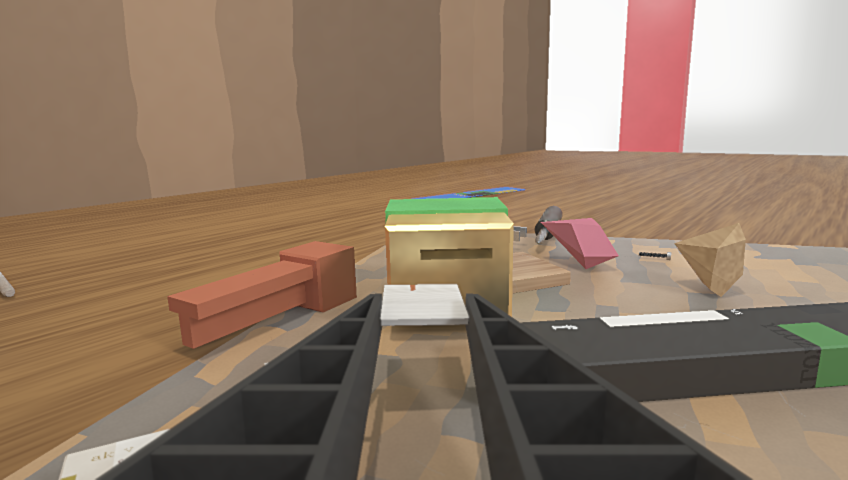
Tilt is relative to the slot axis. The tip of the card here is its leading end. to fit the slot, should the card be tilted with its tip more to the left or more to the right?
right
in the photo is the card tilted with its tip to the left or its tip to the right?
left
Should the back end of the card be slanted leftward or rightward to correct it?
It should be slanted leftward.
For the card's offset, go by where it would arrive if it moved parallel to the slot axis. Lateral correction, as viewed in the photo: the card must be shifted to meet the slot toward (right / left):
Right
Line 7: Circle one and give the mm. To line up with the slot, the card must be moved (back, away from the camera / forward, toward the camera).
Forward, toward the camera, 6.2 mm
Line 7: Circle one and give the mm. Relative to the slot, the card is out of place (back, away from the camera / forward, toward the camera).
Back, away from the camera, 6.2 mm
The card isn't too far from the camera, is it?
Yes, it is.
